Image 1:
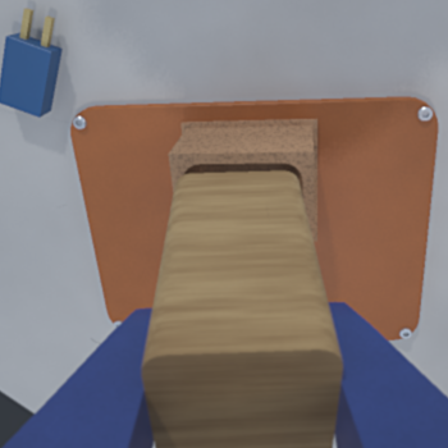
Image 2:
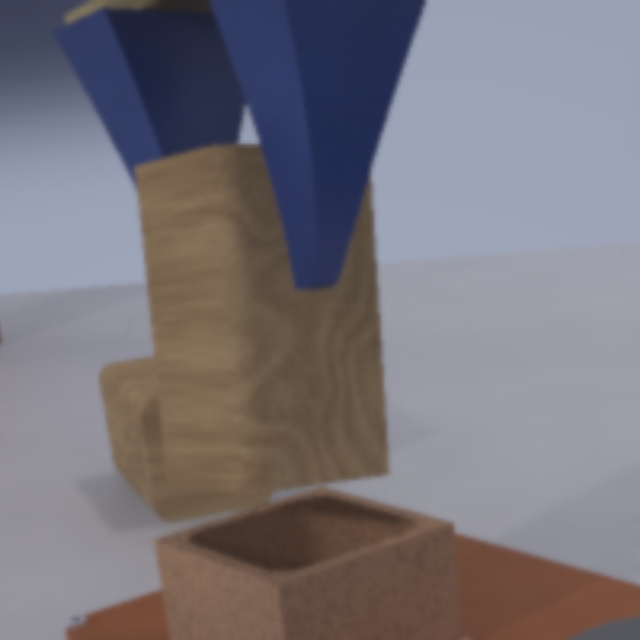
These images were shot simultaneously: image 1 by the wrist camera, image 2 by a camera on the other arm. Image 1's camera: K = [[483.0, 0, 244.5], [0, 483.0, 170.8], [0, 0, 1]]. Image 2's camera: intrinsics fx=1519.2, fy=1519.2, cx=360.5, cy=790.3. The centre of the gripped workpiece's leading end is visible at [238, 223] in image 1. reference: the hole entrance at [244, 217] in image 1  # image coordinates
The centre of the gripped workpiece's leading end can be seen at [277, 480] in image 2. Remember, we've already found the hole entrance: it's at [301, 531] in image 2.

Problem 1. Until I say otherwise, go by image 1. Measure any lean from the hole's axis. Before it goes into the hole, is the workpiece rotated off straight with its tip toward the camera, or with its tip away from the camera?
It's rotated with its tip toward the camera.
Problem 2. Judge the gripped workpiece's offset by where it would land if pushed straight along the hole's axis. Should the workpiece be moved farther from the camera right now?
Yes
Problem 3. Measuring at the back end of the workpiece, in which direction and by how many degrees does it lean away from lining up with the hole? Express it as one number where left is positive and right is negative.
-9.0°
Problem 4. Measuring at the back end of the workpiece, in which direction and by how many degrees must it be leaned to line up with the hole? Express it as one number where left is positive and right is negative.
+9.0°
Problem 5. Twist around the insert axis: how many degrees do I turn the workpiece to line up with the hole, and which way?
2.6°, counterclockwise
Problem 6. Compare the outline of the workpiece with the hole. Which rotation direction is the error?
Clockwise
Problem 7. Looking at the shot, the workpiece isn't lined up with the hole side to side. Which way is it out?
Left
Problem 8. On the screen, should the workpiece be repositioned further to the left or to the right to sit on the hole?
It should be repositioned further to the right.
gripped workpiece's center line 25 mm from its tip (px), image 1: [239, 279]
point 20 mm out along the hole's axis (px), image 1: [236, 249]
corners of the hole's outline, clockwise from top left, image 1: [180, 164], [302, 162], [303, 268], [192, 266]
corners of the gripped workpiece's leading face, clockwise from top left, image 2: [159, 486], [303, 467], [399, 473], [247, 494]
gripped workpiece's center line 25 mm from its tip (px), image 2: [267, 357]
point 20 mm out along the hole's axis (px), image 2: [291, 440]
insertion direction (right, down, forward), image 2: [0.09, 0.88, 0.46]
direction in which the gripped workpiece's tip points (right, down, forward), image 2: [0.07, 0.95, 0.29]
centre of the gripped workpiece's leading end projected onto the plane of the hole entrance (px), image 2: [284, 537]
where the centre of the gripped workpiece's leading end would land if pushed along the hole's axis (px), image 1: [242, 205]
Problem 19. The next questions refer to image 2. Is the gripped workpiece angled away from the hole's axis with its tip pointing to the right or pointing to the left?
left
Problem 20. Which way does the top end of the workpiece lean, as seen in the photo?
Right
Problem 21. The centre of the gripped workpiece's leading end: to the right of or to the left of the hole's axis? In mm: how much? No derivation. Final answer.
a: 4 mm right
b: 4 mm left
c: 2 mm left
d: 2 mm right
b
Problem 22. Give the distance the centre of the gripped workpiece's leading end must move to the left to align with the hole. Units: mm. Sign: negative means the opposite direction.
-4
